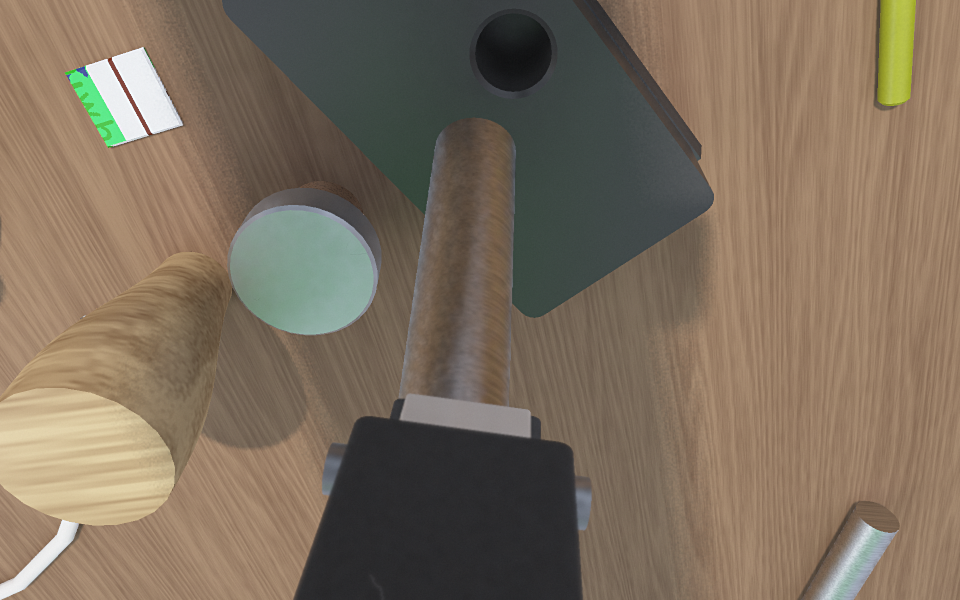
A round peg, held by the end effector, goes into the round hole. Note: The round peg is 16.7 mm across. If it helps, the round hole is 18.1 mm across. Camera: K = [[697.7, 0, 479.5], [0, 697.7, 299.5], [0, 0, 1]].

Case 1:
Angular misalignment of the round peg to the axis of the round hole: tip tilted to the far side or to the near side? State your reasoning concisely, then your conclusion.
If it were straight, the round peg would be seen about 23° from end-on
It's seen about 38° from end-on
Its tail end leans 38 - 23 = 15° to the far side, so its tip points to the near side
So: Near side
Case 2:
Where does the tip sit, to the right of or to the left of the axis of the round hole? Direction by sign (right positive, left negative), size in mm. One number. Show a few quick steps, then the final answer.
Tip at (475, 151), round hole at (513, 55)
Gap along the axis ≈ 31.6 mm
Pushed straight in, it lands at (482, 100)
Its miss has a component of 26.2 px left
Scale that way ≈ 4.18 px/mm
Offset = 26.2 / 4.18 = 6.3 mm
So: -6.3
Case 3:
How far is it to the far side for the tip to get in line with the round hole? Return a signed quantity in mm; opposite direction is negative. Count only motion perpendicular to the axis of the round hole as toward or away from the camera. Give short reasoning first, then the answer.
Tip at (475, 151), round hole at (513, 55)
Gap along the axis ≈ 31.6 mm
Pushed straight in, it lands at (482, 100)
Its miss has a component of 47.9 px to the far side
Scale that way ≈ 4.2 px/mm
Offset = 47.9 / 4.2 = 11.4 mm
So: -11.4
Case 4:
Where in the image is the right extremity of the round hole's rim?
(551, 59)
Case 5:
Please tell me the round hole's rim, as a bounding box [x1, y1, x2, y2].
[475, 14, 552, 93]
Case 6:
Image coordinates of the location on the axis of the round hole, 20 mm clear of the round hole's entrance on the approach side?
(512, 82)
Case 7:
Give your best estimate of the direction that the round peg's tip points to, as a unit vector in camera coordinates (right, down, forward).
[0.05, -0.77, 0.64]
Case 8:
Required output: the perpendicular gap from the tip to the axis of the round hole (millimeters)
13.0
